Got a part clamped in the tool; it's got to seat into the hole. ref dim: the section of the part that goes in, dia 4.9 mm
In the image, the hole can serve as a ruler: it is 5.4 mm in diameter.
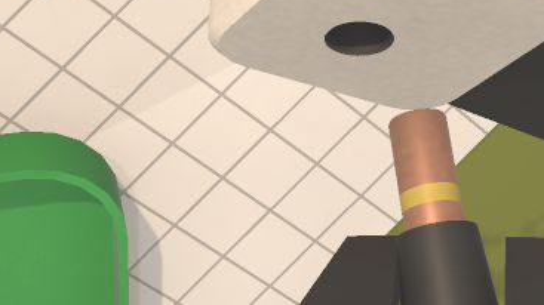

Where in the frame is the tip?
(417, 119)

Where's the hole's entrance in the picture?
(359, 39)

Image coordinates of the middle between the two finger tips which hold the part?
(452, 263)

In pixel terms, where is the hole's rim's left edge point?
(327, 39)

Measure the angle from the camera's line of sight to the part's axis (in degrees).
70°

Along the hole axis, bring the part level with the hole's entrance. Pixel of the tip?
(415, 59)

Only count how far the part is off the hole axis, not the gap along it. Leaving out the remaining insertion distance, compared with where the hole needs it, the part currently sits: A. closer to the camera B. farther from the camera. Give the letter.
B

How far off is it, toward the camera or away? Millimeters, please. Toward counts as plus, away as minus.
-3.7 mm

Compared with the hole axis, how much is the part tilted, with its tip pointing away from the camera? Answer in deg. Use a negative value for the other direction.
-5

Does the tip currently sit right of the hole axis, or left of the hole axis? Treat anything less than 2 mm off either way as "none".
Right

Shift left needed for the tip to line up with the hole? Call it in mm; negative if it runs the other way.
4.7

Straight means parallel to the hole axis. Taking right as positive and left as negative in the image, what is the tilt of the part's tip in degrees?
-8°

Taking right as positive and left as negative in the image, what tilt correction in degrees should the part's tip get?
8°
